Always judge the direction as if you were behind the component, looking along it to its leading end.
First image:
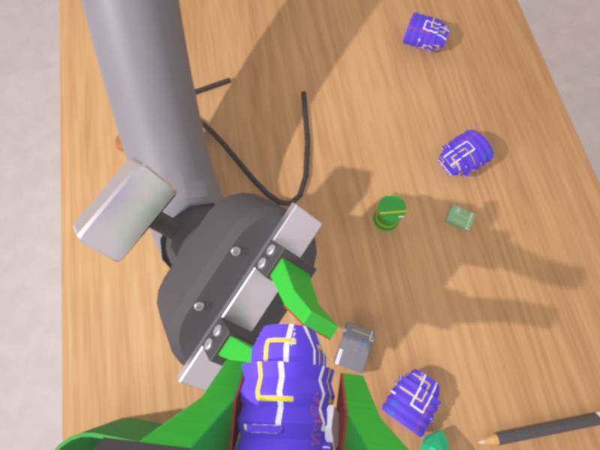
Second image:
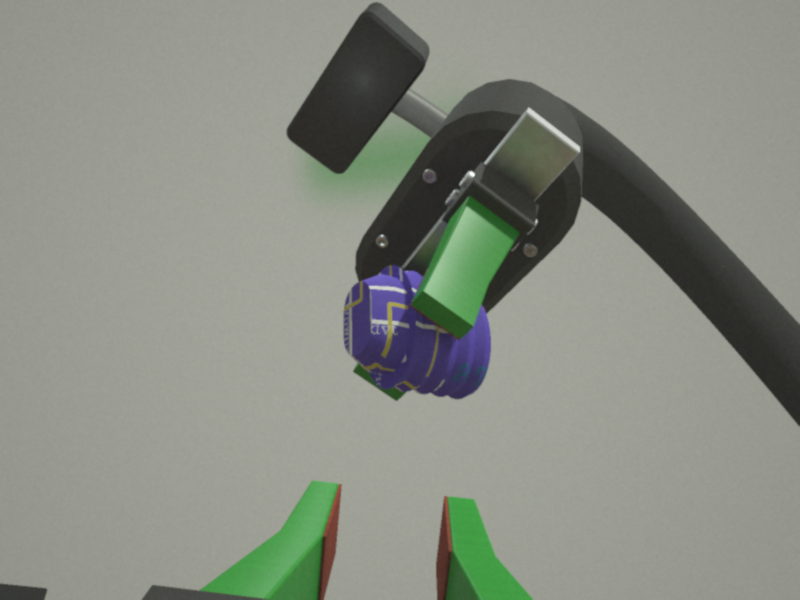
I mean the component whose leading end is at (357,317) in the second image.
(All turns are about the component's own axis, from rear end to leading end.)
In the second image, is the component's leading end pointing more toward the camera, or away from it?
toward

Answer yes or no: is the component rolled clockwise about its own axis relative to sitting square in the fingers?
no

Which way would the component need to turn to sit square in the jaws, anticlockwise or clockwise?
clockwise
